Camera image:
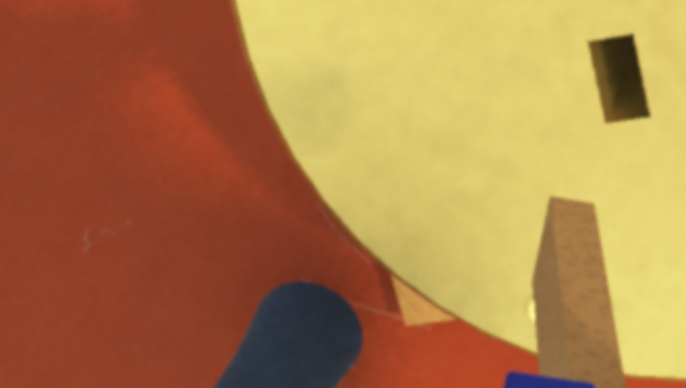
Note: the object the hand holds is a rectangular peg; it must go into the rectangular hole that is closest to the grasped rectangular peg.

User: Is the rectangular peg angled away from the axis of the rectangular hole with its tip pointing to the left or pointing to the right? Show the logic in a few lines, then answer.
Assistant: Tip at (562, 242)
20 mm back along its center line: (576, 352)
If it were straight, that would be at (524, 347)
The difference has a component of 50.5 px to the right
At about 12.72 px/mm, that's 50.5 / 12.72 = 4.0 mm
Its back end leans asin(4.0 / 20) = 12° that way, so its tip points to the left
Final answer: Left
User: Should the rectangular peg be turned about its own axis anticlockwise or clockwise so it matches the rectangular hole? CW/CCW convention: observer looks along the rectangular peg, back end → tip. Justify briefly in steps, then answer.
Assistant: Across its tip, its midline runs from (540, 239) to (584, 246)
Matched to the rectangular hole, that would run from (540, 247) to (584, 237)
So it's rolled about 24° clockwise
Final answer: Anticlockwise
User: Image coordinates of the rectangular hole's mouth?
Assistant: (618, 80)
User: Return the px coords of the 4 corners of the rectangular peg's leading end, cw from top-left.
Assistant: (549, 195), (594, 203), (575, 288), (531, 281)
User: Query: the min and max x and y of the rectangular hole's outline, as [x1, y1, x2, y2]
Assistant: [587, 34, 650, 124]
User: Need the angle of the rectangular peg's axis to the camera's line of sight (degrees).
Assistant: 26°
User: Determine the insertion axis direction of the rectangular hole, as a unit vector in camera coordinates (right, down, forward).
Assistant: [0.13, -0.48, 0.87]
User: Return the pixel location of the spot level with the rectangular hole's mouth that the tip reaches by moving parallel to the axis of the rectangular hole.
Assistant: (620, 83)
